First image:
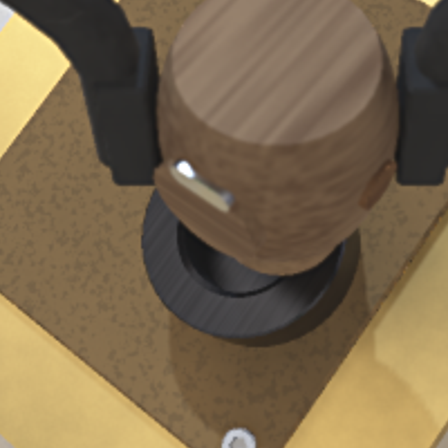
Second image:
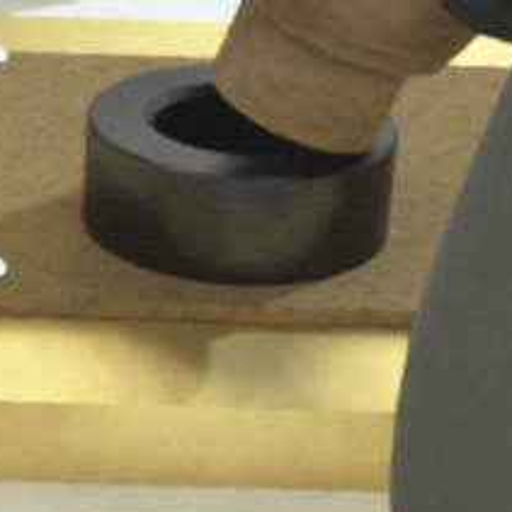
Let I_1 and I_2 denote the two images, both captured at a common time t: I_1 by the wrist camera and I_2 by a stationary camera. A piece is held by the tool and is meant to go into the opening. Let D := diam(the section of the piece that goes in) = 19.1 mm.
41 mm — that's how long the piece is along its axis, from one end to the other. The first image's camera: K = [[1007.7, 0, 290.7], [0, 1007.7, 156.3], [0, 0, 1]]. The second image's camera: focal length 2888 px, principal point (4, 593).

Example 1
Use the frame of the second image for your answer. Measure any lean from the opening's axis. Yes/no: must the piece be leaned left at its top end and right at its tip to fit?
yes

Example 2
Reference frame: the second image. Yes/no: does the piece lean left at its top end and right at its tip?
no

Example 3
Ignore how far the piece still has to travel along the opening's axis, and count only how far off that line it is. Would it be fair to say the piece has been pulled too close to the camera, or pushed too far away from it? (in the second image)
pulled

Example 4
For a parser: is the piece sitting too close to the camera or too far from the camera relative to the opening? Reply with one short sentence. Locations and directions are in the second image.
It is too close to the camera.
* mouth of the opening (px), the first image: (241, 229)
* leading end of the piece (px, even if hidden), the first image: (280, 220)
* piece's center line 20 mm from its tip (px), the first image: (278, 150)
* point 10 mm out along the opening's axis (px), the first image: (221, 214)
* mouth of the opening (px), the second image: (242, 118)
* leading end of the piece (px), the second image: (291, 107)
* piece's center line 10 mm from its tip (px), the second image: (331, 23)
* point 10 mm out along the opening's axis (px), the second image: (249, 29)
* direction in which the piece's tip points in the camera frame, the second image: [-0.36, 0.78, 0.51]
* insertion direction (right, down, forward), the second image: [-0.03, 0.86, 0.51]
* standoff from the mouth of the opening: 0.36 cm
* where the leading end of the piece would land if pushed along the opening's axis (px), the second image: (288, 139)
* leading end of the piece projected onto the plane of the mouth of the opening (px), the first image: (286, 225)

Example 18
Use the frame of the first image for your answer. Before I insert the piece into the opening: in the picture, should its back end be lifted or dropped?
Dropped
